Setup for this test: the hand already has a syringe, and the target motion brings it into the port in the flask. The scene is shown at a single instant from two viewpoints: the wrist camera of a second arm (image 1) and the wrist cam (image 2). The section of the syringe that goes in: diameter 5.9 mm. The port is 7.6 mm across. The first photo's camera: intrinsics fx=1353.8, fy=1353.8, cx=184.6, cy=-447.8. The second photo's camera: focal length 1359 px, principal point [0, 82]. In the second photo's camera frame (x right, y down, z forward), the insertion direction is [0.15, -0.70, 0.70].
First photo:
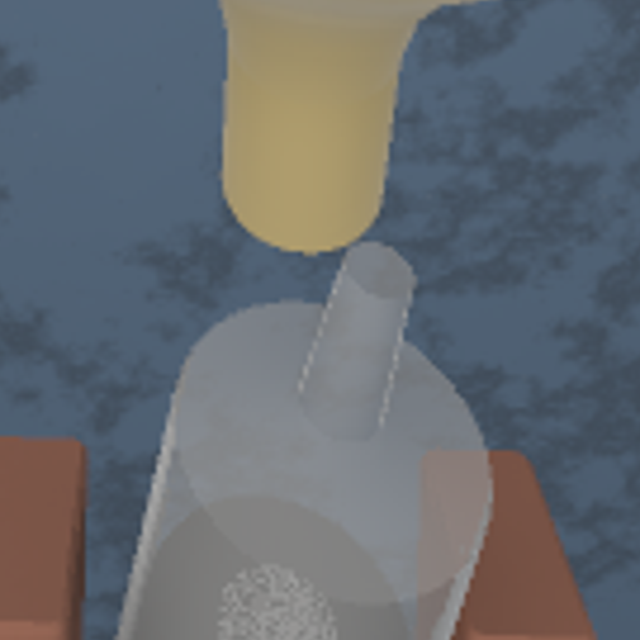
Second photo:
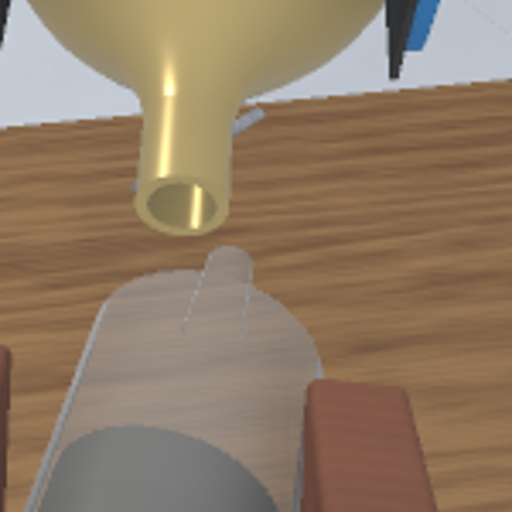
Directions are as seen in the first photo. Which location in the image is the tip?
[379, 269]

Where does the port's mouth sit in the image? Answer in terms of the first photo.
[302, 178]

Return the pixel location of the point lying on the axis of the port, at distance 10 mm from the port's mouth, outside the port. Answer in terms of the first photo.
[293, 278]

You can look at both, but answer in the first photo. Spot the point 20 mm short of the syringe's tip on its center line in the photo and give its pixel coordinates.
[316, 492]

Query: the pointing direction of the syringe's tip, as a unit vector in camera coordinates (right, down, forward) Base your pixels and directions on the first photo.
[0.18, -0.94, -0.29]

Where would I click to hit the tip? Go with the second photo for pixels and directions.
[231, 263]

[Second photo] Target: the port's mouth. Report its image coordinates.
[181, 206]

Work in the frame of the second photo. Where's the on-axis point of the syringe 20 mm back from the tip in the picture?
[194, 398]

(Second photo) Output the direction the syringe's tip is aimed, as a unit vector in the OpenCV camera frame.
[0.31, -0.54, 0.79]

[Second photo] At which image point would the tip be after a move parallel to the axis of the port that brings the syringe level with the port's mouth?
[233, 206]

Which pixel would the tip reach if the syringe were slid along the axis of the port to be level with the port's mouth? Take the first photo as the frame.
[390, 190]

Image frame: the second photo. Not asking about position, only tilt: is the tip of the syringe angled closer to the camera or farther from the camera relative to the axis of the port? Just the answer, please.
Farther

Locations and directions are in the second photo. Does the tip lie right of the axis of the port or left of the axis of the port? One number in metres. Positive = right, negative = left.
0.006

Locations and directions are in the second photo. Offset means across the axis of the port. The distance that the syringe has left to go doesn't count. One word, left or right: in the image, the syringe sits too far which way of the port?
right

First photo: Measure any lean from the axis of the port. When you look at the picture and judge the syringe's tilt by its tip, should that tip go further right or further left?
The tip should go further left.

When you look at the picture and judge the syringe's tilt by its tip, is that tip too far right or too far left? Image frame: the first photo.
The tip is too far right.

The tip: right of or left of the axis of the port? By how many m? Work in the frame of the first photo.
0.006 m right
